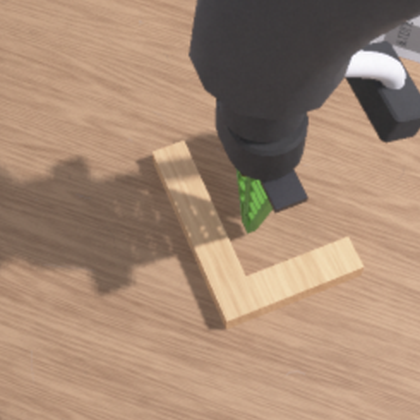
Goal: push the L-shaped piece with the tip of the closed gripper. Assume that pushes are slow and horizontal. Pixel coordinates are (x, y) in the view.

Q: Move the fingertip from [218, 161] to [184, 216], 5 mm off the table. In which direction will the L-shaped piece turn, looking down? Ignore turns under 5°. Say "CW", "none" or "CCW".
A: CCW

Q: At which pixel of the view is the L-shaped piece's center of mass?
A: [239, 247]

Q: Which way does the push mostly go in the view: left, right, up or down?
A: down
